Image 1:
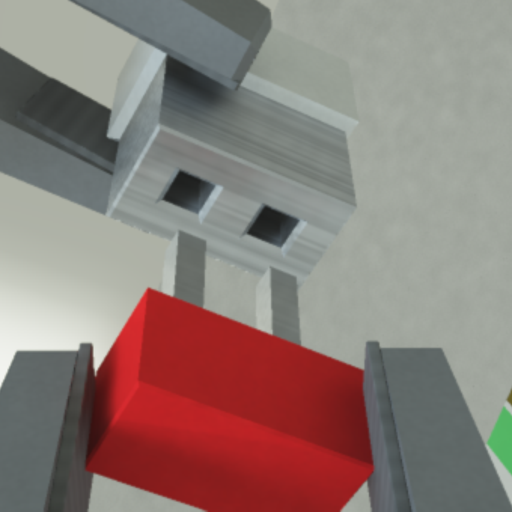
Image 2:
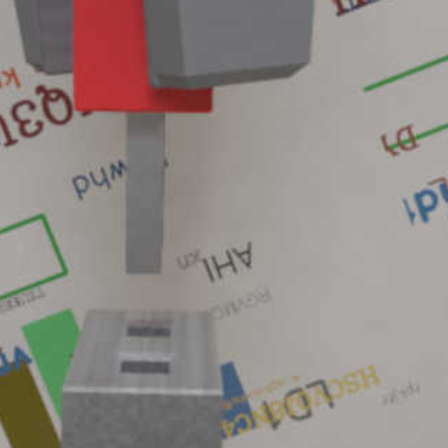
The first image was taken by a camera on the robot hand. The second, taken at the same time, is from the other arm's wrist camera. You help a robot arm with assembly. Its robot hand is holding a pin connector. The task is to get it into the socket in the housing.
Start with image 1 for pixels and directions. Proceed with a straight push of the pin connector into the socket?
Yes. It's lined up and straight, so slide it straight in.
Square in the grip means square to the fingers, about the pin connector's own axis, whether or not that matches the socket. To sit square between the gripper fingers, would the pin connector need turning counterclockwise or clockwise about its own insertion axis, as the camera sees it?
Counterclockwise
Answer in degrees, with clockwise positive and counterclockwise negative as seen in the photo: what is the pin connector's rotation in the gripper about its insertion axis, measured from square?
+27°
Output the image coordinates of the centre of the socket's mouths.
[231, 213]
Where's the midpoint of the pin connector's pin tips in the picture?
[231, 264]
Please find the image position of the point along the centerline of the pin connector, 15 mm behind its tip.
[230, 356]
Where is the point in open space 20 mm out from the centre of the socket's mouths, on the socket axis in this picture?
[229, 325]
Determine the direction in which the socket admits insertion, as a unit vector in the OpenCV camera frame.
[0.00, -0.49, 0.87]
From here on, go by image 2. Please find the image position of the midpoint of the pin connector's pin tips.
[145, 256]
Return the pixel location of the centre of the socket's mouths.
[146, 344]
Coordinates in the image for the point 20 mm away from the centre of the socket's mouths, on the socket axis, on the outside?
[148, 164]
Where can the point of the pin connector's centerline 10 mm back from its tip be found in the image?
[146, 165]
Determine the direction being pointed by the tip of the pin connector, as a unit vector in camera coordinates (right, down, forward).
[-0.01, 0.99, 0.17]
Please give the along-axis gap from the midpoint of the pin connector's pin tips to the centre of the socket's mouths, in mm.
10
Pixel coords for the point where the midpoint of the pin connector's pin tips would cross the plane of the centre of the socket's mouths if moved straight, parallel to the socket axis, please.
[144, 344]
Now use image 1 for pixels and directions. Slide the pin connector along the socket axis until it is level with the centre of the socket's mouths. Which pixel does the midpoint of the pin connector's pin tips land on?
[232, 212]
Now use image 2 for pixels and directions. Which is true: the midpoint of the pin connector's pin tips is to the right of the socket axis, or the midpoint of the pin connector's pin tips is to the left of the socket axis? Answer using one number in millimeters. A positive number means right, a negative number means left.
0
